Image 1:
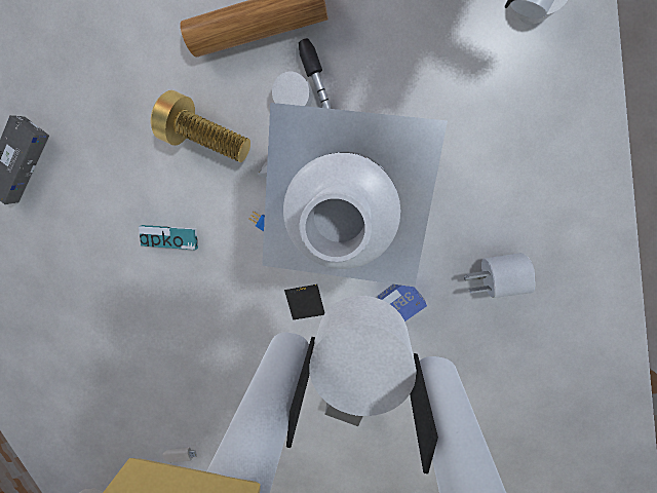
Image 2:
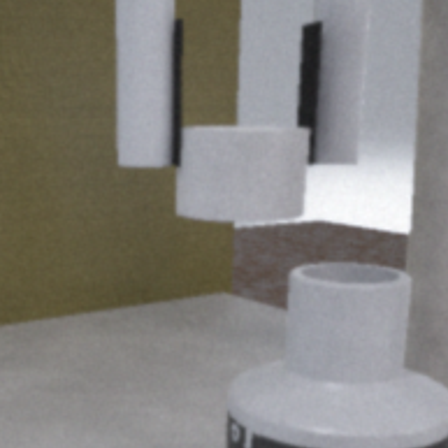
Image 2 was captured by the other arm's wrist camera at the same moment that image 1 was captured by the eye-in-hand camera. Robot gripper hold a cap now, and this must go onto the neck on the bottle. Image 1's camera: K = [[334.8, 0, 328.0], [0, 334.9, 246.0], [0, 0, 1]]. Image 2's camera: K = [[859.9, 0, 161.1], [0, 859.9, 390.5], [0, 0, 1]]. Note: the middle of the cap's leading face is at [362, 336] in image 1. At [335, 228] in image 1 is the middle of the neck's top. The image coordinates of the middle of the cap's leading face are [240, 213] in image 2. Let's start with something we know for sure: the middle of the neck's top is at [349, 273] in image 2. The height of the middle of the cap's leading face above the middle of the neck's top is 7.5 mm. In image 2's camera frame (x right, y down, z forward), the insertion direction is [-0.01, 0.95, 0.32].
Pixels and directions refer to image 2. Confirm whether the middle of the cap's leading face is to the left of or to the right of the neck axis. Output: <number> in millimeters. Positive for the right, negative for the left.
-22.3
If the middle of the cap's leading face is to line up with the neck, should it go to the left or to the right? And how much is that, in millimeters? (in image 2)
22.3 mm right
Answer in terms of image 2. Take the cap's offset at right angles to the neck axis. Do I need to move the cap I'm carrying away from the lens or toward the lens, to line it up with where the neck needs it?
I need to move it toward the lens.
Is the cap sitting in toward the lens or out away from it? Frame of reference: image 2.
out
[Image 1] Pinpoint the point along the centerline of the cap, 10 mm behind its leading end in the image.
[362, 355]
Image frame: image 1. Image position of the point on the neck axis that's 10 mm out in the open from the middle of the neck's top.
[331, 236]
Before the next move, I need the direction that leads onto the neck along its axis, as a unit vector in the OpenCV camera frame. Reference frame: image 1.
[0.11, -0.28, 0.95]
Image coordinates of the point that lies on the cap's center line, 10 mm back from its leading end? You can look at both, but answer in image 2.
[241, 165]
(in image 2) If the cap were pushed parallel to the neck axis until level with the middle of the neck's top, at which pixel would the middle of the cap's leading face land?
[238, 248]
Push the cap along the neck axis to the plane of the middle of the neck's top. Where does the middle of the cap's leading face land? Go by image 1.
[362, 323]
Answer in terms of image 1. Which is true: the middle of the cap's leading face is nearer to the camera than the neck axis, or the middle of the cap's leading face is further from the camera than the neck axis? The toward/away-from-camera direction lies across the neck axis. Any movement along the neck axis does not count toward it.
Further
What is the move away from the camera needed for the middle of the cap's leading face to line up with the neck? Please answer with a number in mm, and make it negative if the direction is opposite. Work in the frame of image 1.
-30.8
